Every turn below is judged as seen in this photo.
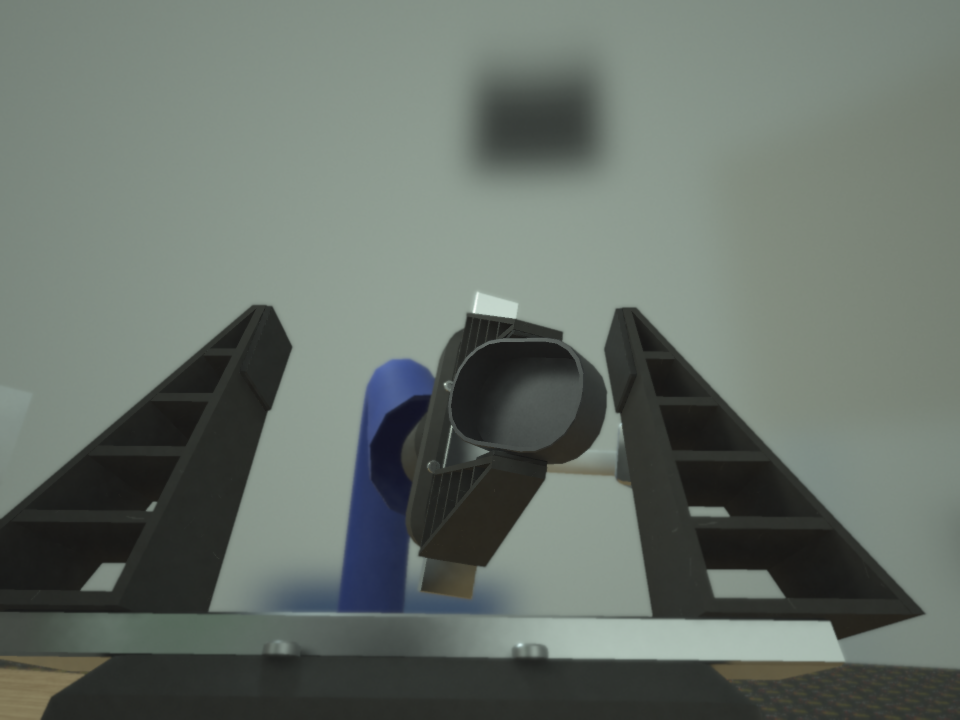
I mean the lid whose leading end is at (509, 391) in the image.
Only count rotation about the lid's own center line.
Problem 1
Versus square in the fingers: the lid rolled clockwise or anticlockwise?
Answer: Clockwise

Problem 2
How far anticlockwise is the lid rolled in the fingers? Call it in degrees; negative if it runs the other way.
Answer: -5
